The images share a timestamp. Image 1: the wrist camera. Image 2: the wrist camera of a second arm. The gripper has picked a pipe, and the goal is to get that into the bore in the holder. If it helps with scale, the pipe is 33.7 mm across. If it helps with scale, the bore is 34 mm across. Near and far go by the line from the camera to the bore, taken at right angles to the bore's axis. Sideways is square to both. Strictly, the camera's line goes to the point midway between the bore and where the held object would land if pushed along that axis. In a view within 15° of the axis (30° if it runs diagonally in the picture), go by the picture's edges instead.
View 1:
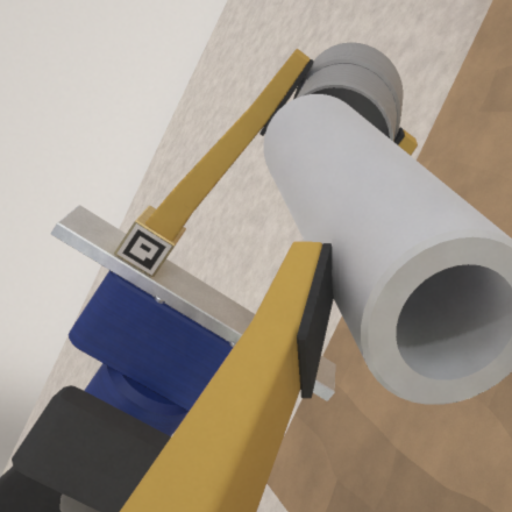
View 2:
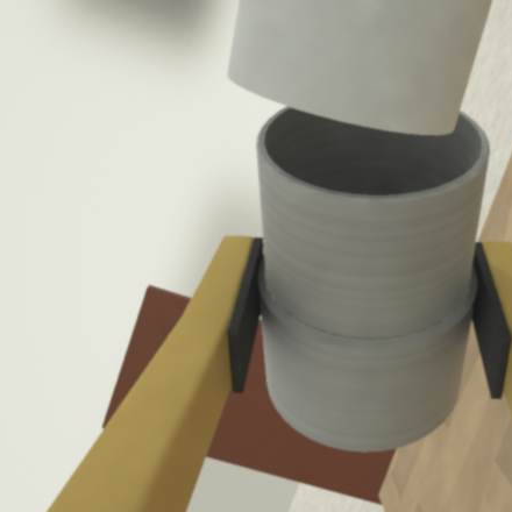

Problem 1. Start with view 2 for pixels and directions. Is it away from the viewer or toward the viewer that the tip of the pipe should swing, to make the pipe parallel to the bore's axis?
Away
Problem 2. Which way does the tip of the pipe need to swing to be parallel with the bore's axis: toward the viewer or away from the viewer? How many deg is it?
Away, 16 degrees
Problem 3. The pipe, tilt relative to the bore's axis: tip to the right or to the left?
Left
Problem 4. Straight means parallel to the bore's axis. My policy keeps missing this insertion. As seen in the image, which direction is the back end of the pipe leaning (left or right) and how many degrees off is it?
Right, 12 degrees
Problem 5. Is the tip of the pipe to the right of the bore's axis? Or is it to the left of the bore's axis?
Left
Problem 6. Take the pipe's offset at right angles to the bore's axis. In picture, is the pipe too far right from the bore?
No
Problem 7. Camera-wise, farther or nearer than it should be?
Nearer
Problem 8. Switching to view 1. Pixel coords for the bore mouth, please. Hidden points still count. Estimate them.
(338, 139)
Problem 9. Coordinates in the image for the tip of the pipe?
(316, 147)
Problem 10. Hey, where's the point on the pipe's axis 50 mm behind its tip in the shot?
(354, 195)
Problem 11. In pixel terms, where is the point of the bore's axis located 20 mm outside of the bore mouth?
(330, 161)
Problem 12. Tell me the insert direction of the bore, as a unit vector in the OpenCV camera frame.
[0.05, -0.51, 0.86]
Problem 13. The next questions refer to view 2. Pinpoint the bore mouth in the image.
(372, 137)
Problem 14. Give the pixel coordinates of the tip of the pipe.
(342, 99)
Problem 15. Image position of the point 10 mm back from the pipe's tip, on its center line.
(358, 28)
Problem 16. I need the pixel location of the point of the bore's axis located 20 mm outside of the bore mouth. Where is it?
(378, 7)
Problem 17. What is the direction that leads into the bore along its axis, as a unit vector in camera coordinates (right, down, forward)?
[-0.01, 0.77, 0.63]
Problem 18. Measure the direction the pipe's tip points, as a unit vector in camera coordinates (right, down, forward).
[-0.23, 0.89, 0.39]
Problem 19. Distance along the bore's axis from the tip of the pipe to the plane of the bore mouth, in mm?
8 mm
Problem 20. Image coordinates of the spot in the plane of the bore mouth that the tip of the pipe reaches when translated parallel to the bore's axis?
(341, 148)
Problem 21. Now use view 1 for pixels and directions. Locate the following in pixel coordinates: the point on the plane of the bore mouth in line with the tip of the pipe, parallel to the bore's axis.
(319, 139)
